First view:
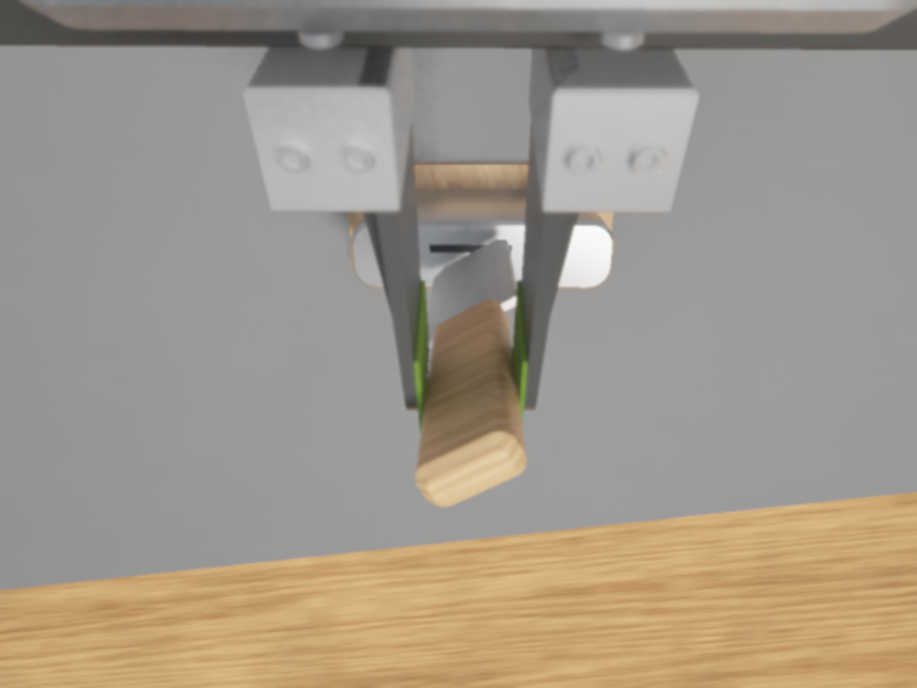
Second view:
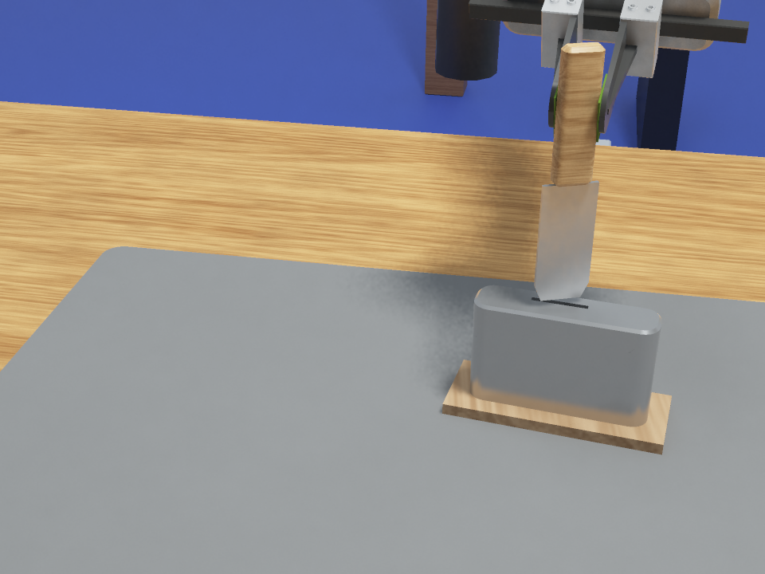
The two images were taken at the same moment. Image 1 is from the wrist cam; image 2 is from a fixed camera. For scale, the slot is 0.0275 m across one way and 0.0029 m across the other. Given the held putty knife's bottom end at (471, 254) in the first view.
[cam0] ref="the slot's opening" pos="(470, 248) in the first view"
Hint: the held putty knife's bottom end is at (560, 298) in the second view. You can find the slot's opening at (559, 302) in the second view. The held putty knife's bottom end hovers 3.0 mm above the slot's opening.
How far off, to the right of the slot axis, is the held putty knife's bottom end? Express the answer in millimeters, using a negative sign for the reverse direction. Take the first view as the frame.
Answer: 0
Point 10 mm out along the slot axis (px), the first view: (470, 257)

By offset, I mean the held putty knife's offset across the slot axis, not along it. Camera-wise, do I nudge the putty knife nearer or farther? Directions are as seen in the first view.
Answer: nearer

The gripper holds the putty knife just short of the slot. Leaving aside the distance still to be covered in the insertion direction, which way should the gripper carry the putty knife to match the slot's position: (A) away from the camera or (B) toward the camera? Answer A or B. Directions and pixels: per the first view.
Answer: B
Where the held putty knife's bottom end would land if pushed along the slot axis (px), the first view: (471, 251)
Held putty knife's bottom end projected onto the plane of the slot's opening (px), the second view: (559, 304)

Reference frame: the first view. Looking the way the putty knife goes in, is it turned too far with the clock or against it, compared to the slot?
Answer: Against it
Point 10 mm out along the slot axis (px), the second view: (561, 284)
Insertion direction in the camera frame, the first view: [0.00, -0.40, 0.92]
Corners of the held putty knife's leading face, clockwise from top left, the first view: (444, 267), (496, 239), (498, 241), (445, 269)

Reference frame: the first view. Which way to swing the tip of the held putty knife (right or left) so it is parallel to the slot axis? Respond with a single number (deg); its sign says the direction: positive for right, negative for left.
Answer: 0

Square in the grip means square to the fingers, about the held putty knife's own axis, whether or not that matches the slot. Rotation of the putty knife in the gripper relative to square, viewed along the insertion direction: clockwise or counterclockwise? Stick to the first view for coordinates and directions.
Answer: Counterclockwise
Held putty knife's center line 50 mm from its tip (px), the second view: (568, 203)
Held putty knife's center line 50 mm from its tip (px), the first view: (470, 309)
